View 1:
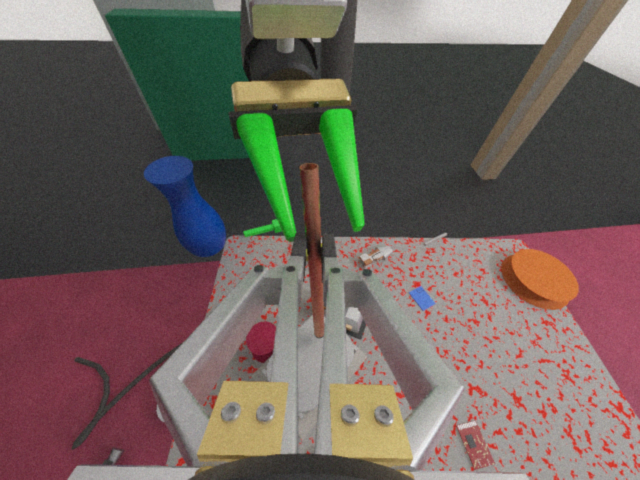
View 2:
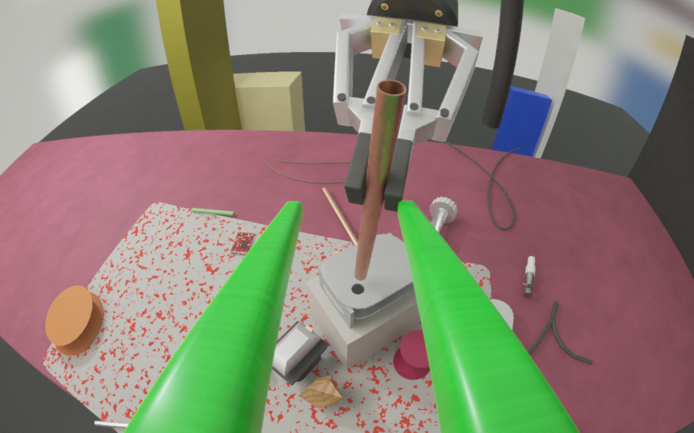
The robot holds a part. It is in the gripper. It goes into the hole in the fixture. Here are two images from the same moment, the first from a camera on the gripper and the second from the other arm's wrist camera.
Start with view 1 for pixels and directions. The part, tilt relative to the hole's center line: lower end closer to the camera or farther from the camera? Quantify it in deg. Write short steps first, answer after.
Lower end at [319, 332]
50 mm back along its center line: [317, 298]
If it were straight, that would be at [322, 311]
The difference has a component of 13.0 px farther from the camera
At about 1.25 px/mm, that's 13.0 / 1.25 = 10.4 mm
Its back end leans asin(10.4 / 50) = 12° that way, so its lower end points closer to the camera
=> 12 degrees closer
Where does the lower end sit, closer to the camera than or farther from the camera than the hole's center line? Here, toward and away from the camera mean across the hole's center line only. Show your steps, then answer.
View 1: lower end at [319, 332], hole at [319, 333]
View 2: lower end at [360, 274], hole at [357, 288]
Let g be the gap along the axis, d the offset away from view 1's camera, and s the offset to the right in view 1
s ≈ -0.1 mm
In view 1 it looks 0.6 mm out along the axis: 0.3 g + 0.96 d = 0.6
In view 2 it looks 10.7 mm out along the axis: 0.53 g - 0.81 d + 0.24 s = 10.7
Solving: g = 14.3 mm, d = -3.9 mm
=> Closer
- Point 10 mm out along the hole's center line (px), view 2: [358, 281]
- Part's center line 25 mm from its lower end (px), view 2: [363, 261]
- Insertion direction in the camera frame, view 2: [-0.01, 0.72, 0.70]
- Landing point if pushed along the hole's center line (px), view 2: [359, 285]
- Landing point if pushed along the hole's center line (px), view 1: [318, 337]
